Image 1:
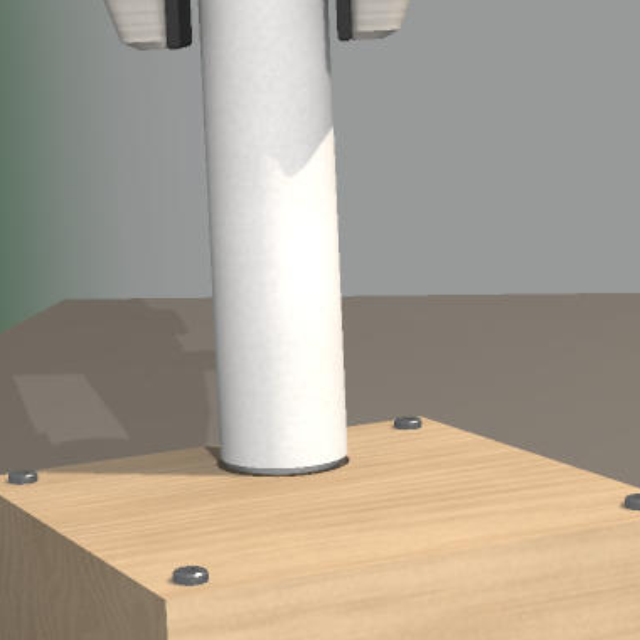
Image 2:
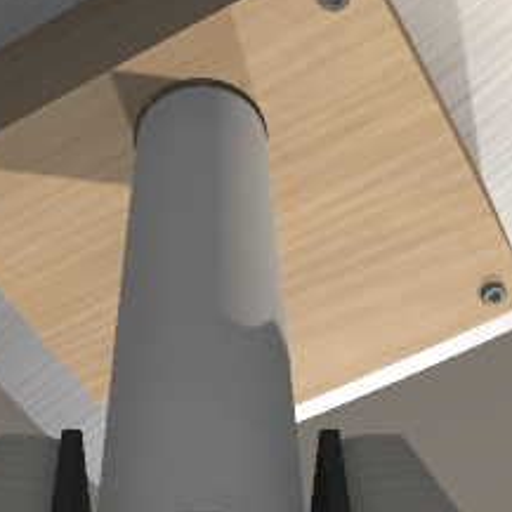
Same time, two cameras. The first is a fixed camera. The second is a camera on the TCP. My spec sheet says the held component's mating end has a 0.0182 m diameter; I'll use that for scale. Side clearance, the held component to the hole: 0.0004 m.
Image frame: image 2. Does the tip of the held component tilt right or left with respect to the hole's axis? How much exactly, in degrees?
0 degrees
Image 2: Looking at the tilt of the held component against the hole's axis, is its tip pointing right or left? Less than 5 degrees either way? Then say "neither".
neither
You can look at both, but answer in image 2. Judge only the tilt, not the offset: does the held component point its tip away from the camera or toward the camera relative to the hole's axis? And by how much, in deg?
0 degrees
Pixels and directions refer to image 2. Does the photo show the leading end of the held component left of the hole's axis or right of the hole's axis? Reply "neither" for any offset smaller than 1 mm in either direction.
neither
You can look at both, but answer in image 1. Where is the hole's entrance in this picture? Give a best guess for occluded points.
[282, 461]
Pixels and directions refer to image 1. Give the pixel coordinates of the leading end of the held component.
[284, 460]
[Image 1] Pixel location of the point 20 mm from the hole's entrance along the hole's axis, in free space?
[276, 323]
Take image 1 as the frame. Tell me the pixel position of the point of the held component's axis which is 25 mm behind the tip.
[276, 287]
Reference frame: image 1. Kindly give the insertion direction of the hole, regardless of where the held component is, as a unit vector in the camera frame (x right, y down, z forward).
[0.05, 0.99, 0.10]
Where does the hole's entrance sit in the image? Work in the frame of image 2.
[200, 138]
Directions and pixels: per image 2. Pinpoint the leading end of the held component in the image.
[201, 140]
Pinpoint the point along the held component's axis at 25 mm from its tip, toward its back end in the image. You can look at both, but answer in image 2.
[201, 244]
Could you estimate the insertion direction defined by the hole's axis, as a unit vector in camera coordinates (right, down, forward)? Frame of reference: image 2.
[0.00, -0.49, 0.87]
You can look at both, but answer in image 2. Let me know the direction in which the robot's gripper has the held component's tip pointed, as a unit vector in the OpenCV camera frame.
[0.00, -0.49, 0.87]
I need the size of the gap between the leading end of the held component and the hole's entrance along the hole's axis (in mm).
0.2
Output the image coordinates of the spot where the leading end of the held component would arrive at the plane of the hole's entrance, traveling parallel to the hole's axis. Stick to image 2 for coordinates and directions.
[201, 140]
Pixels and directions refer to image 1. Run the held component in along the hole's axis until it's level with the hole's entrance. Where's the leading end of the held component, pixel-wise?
[284, 462]
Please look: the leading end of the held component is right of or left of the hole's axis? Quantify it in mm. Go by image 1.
0.2 mm right
